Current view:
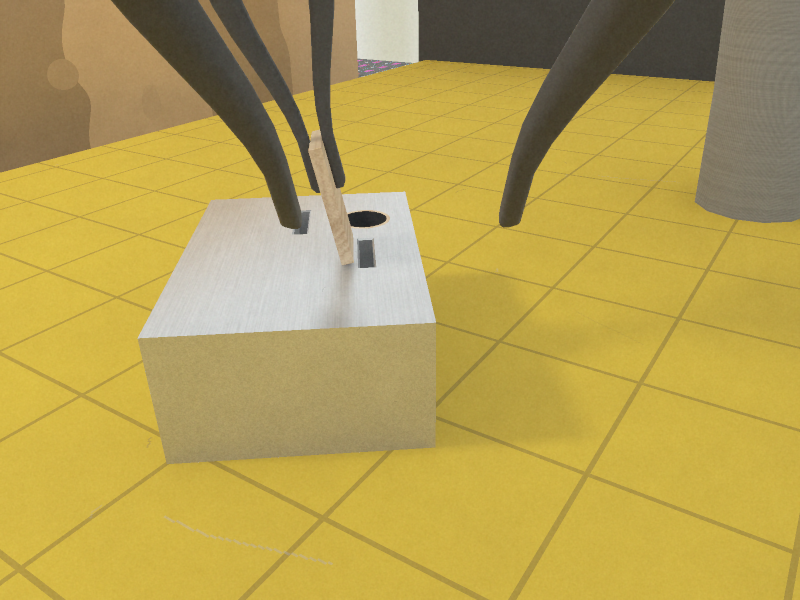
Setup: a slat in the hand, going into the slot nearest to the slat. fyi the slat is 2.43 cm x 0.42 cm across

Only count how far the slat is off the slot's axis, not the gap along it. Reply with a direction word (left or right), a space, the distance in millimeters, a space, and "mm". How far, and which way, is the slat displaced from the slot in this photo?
left 6.4 mm

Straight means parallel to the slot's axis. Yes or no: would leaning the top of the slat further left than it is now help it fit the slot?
no
